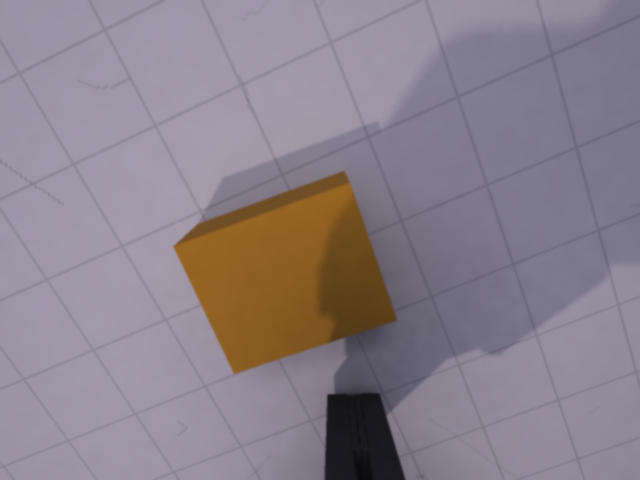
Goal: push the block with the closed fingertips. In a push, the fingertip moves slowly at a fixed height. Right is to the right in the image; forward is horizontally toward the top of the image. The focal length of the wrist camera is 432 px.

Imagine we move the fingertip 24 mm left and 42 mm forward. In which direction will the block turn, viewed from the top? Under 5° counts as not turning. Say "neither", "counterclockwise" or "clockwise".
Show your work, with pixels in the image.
The push goes from [353, 417] to [281, 303].
In the image, it goes mostly up.
The center of mass is at [291, 268]. Projected to the push's height, it's at [292, 262].
The push's line passes left of the center of mass.
Pushing up, left of the center of mass, turns it clockwise.
Answer: clockwise
